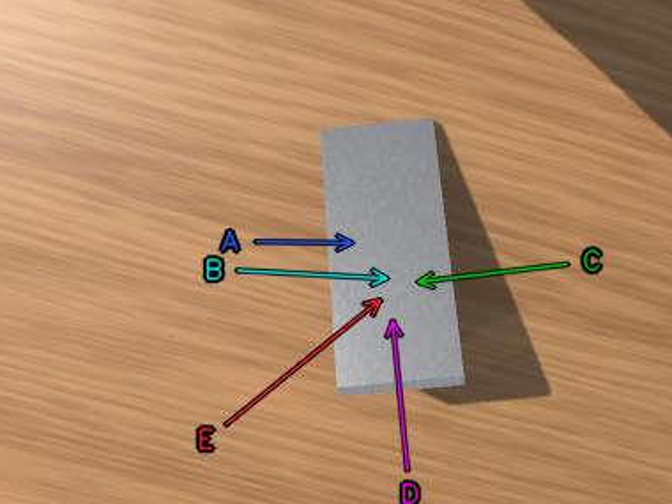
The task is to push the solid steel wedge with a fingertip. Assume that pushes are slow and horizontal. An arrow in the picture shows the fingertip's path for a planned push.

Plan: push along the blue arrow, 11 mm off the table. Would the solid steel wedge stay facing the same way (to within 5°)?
No.
